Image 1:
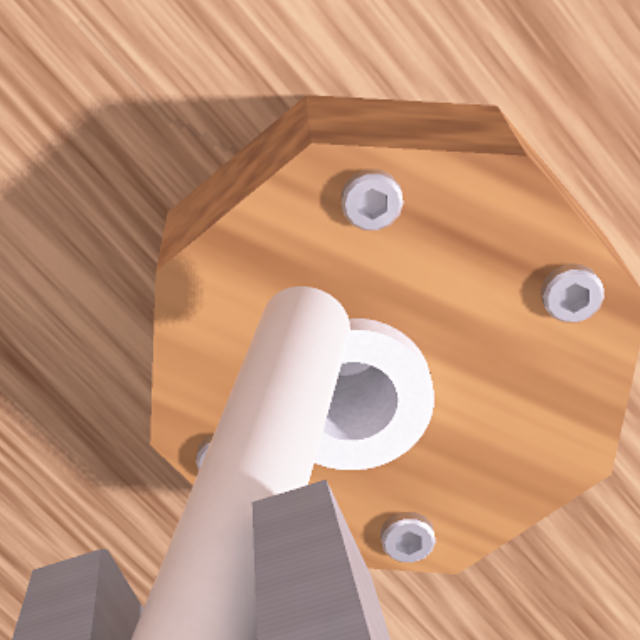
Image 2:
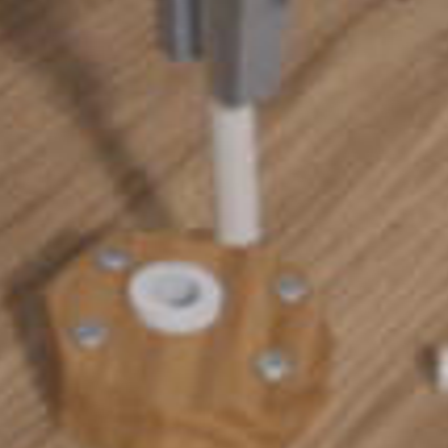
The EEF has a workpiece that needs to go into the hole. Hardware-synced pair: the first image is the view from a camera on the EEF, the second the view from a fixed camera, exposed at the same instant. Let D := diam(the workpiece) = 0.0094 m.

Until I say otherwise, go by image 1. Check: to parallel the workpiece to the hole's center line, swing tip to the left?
yes

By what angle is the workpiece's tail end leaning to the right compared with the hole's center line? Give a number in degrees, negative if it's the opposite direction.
-12.2

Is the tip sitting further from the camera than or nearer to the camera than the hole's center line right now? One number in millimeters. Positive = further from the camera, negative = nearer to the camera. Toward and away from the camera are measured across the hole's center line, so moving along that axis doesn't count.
-14.8

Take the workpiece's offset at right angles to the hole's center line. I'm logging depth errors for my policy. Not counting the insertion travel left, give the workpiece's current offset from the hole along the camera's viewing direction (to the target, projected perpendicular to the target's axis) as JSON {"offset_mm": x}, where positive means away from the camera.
{"offset_mm": -14.8}

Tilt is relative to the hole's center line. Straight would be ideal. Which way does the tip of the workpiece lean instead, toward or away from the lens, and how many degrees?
Toward the lens, 3.9°

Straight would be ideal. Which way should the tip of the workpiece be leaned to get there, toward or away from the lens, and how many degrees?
Away from the lens, 3.9°
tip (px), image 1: (305, 324)
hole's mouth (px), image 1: (352, 401)
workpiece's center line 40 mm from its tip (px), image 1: (215, 590)
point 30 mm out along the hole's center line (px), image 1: (372, 564)
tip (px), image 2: (236, 234)
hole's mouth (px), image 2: (175, 291)
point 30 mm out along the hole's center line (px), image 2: (188, 174)
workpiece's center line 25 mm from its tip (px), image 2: (230, 126)
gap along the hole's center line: 8.2 mm
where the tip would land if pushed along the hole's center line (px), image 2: (232, 265)
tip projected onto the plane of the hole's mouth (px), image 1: (303, 291)

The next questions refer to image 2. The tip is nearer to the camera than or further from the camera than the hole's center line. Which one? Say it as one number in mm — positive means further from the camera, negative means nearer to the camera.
10.6

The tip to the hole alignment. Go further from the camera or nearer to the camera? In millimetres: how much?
nearer, 10.6 mm
